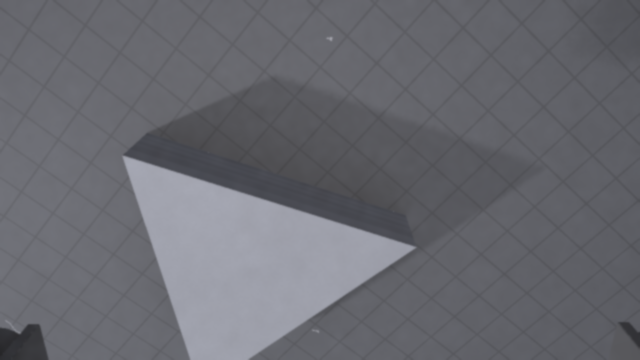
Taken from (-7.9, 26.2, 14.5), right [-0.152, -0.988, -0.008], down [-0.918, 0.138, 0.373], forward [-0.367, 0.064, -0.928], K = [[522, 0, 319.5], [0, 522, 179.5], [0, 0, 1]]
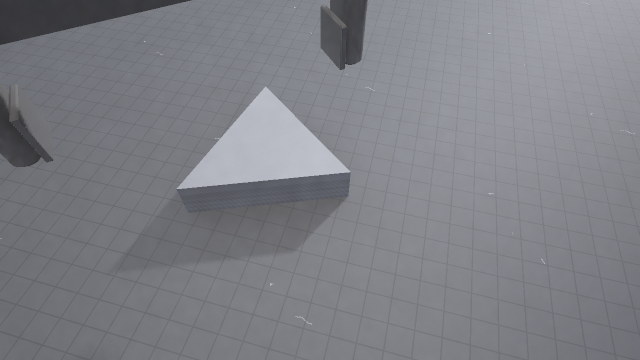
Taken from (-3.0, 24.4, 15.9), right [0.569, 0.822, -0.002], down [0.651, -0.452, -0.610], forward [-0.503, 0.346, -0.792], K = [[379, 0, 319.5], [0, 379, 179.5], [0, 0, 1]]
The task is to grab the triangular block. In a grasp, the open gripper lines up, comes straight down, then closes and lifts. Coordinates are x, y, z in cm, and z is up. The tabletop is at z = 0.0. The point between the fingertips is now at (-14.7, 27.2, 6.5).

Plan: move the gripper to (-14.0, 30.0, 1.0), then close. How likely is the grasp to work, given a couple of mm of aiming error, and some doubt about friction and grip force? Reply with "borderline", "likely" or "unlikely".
borderline
